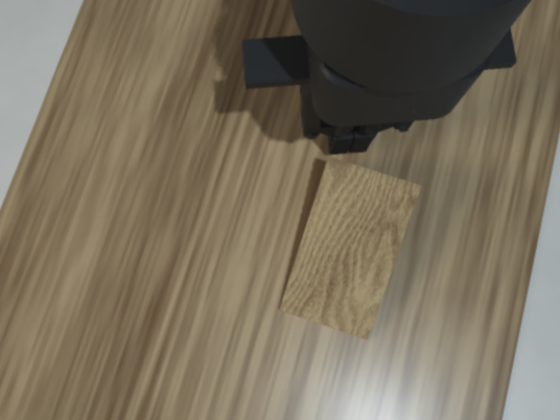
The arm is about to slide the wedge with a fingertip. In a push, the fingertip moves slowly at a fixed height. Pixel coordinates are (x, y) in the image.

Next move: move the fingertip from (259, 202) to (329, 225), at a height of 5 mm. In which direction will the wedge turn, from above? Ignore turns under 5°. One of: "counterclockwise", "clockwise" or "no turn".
no turn
